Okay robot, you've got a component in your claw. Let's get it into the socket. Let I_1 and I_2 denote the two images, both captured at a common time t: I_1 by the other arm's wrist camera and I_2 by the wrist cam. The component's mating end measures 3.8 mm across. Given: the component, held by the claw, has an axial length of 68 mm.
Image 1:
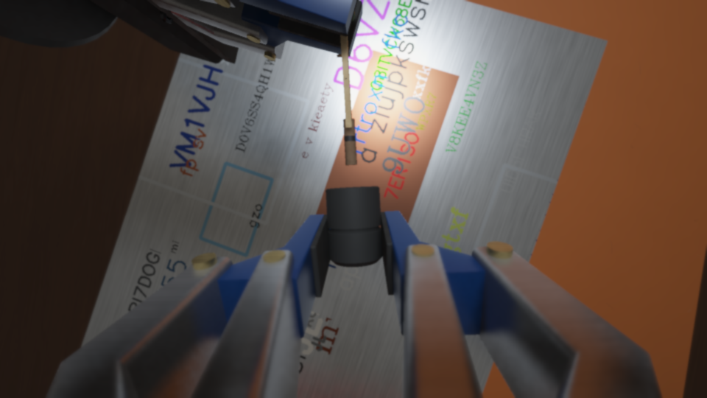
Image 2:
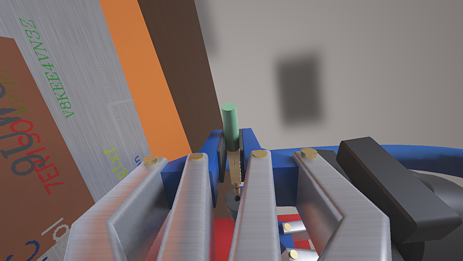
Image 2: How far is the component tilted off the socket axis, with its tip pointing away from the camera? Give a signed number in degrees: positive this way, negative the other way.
1
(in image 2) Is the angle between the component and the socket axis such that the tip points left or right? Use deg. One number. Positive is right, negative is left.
-5
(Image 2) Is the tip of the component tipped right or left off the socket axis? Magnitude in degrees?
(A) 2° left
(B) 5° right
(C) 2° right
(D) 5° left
D
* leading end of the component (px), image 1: [351, 165]
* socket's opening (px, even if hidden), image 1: [352, 187]
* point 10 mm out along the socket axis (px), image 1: [350, 157]
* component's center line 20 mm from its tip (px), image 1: [347, 101]
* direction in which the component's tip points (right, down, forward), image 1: [0.06, 0.99, 0.10]
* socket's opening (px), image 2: [237, 198]
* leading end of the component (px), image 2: [237, 192]
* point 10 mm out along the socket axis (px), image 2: [235, 190]
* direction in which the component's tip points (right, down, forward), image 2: [0.08, 0.77, 0.63]
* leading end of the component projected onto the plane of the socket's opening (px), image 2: [238, 198]
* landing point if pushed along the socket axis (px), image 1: [352, 187]
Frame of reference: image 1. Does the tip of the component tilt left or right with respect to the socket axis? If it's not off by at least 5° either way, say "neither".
neither
